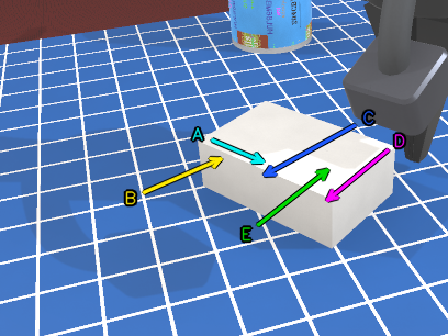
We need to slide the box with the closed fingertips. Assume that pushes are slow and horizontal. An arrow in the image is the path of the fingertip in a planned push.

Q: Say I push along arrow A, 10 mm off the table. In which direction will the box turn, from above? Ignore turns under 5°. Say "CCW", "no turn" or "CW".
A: no turn
